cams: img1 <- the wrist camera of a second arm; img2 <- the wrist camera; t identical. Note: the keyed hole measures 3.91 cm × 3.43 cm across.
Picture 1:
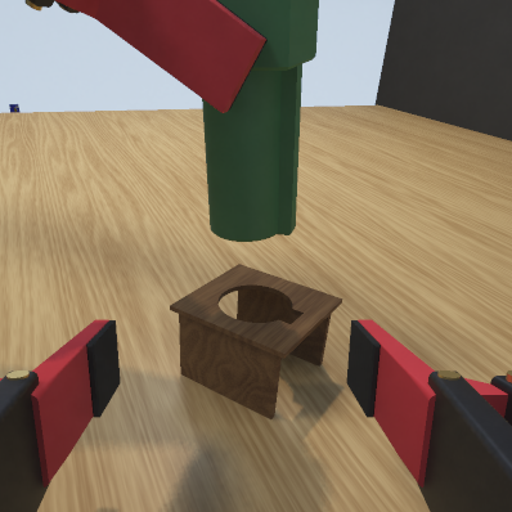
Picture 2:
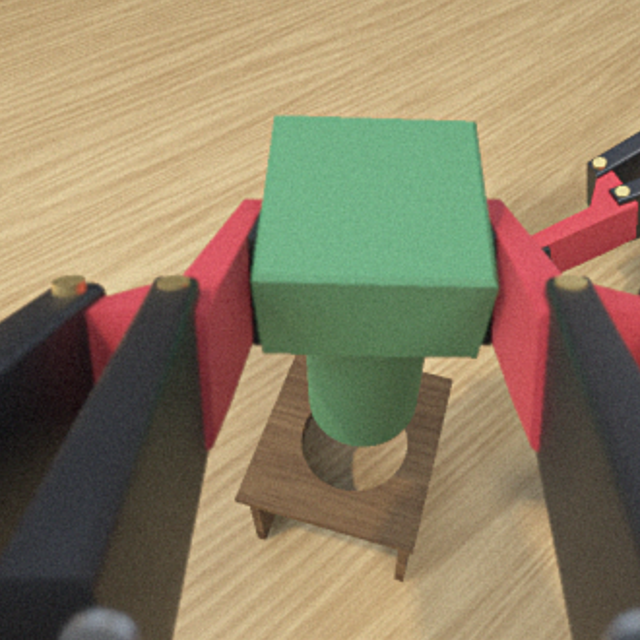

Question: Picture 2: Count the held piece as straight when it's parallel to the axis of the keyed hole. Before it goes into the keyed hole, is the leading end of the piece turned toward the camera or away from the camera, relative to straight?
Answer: away
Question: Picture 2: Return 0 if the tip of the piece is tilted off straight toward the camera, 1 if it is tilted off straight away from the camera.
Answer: 1
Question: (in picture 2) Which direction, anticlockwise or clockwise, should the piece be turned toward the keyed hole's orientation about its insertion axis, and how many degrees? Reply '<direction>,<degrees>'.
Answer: clockwise,16
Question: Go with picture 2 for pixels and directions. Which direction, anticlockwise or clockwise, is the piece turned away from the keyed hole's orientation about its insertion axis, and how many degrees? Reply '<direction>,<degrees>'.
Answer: anticlockwise,16
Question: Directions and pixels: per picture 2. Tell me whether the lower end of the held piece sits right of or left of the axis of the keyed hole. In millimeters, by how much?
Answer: right, 2 mm
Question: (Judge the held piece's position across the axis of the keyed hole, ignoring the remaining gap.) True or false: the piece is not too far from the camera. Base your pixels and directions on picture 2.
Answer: True
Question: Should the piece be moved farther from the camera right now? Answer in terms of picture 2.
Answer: Yes
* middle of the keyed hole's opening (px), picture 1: [255, 302]
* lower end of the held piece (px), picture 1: [246, 228]
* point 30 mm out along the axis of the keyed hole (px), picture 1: [260, 241]
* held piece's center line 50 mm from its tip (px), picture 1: [244, 95]
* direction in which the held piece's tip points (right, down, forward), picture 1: [0.03, 0.83, 0.56]
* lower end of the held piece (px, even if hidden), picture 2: [362, 396]
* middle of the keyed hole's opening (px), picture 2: [354, 438]
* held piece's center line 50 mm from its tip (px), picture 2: [369, 296]
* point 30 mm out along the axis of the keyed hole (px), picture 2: [354, 389]
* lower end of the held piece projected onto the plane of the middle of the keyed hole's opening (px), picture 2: [361, 455]
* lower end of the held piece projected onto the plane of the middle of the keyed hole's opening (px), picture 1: [242, 302]
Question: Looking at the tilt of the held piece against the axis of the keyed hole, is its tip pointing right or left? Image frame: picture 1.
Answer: right
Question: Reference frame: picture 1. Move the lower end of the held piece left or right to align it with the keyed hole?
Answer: right
